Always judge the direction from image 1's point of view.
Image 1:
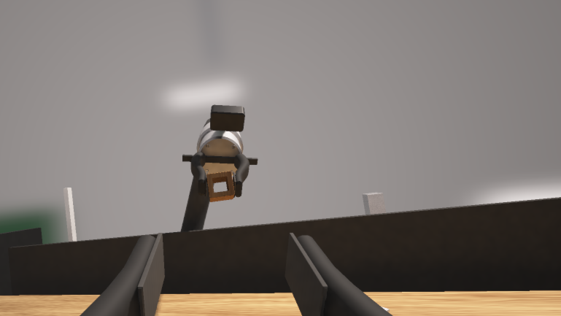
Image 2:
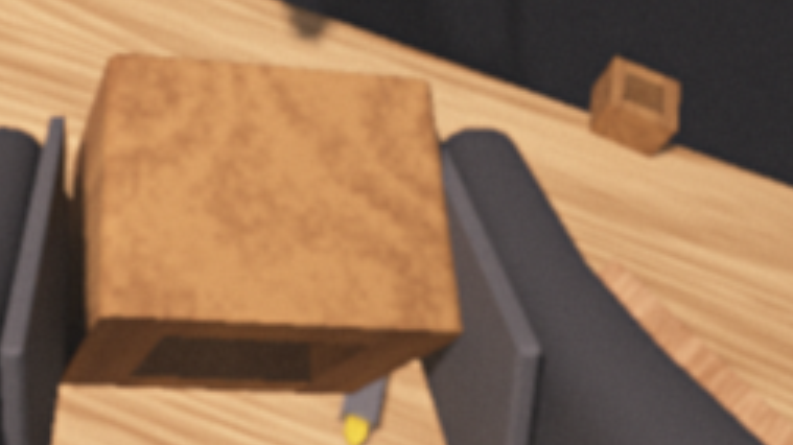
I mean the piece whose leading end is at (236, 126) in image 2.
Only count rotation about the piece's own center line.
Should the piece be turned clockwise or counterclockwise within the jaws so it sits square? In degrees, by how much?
10.6° clockwise
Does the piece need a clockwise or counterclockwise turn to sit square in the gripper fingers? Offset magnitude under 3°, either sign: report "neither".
Clockwise
